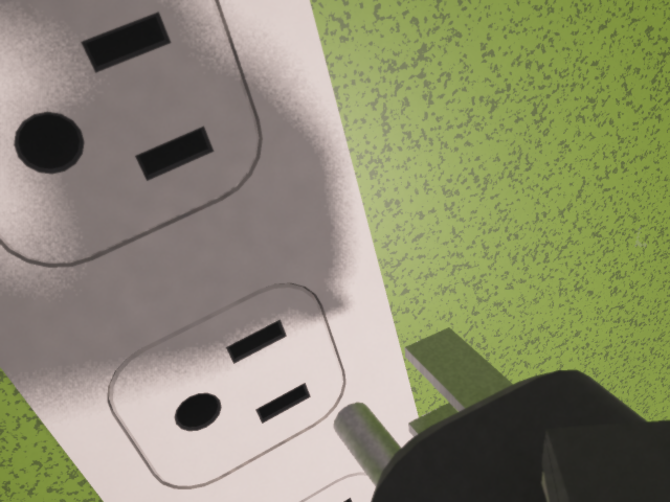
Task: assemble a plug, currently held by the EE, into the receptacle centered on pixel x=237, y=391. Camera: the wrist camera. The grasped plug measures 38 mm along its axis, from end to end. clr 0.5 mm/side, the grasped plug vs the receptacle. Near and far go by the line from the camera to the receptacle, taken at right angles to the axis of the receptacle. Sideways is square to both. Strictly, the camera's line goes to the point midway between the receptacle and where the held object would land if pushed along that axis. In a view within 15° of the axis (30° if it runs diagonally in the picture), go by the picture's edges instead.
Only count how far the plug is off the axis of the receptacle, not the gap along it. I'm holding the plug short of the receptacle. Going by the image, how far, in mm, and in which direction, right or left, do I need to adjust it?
16 mm, left
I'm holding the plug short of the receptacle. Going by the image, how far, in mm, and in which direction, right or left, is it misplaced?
16 mm, right
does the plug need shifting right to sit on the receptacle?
no
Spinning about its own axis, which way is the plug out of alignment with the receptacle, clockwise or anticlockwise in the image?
It's out clockwise.
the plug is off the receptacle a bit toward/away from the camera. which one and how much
toward, 1 mm
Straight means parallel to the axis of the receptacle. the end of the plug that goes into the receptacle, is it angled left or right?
left
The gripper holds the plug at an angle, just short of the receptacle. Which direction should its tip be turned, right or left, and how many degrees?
Right, 2.4 degrees
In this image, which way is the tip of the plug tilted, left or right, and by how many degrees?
Left, 2.4 degrees
